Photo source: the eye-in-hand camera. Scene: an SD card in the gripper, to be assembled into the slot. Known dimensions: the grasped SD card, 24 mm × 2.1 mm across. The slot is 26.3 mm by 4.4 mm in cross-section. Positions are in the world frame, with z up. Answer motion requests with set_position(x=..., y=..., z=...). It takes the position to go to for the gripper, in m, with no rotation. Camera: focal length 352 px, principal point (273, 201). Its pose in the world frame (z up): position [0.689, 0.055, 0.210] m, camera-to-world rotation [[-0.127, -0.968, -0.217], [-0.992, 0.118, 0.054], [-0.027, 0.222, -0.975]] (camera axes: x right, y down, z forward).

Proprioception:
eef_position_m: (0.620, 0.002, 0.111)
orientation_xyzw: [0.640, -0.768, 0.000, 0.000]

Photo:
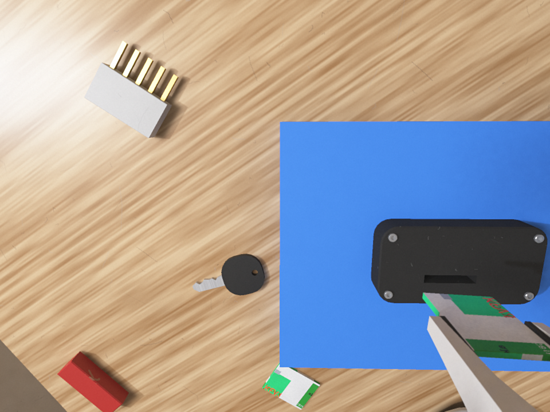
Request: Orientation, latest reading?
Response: [0.640, -0.768, 0.000, 0.000]
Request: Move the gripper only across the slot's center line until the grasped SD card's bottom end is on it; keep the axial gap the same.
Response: set_position(x=0.599, y=-0.019, z=0.111)
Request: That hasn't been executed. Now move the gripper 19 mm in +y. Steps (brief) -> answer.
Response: Now at (0.620, 0.002, 0.111)
Move by (0.000, 0.019, 0.000)
x: 0.620 + 0.000 = 0.620
y: 0.002 + 0.019 = 0.021
z: 0.111 + 0.000 = 0.111
Answer: set_position(x=0.620, y=0.021, z=0.111)
